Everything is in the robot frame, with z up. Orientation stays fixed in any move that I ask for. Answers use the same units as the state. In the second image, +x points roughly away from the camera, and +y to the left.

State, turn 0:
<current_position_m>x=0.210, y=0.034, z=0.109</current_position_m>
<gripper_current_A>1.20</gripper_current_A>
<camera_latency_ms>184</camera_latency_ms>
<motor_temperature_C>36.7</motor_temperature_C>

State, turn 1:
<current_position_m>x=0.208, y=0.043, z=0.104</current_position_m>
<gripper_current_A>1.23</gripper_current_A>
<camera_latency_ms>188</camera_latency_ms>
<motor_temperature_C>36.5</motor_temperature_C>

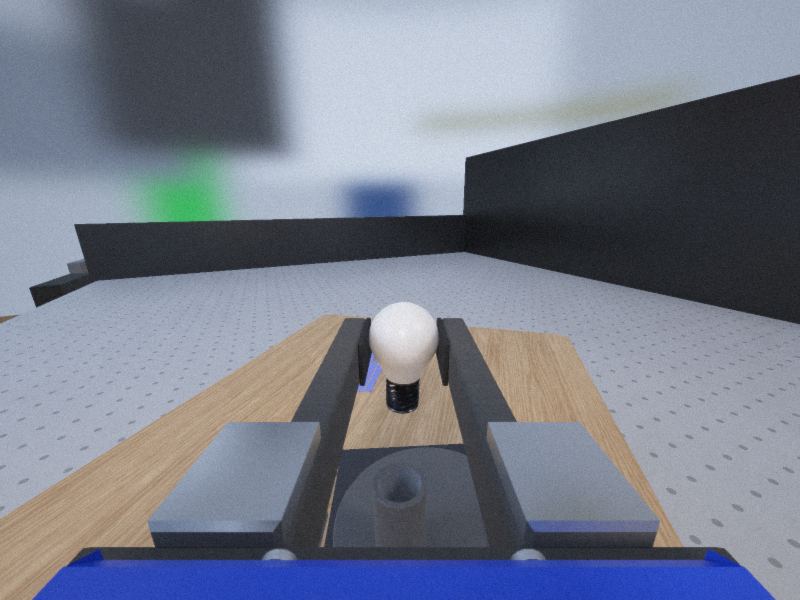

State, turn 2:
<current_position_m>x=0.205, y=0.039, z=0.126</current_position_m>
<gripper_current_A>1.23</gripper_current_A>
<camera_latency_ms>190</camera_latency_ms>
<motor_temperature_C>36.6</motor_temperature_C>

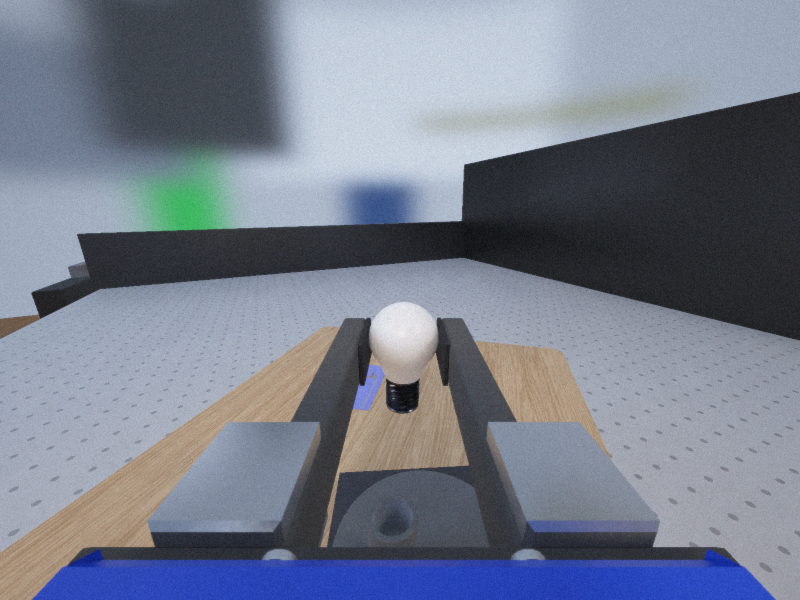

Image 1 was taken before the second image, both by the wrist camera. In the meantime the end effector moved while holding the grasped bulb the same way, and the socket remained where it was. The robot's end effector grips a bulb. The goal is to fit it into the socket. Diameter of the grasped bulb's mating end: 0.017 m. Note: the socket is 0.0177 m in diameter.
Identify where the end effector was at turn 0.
x=0.210, y=0.034, z=0.109
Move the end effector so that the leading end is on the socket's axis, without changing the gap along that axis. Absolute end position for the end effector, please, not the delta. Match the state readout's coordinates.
x=0.173, y=0.044, z=0.126
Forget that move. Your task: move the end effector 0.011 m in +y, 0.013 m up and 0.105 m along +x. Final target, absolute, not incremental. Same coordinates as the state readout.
x=0.310, y=0.050, z=0.139
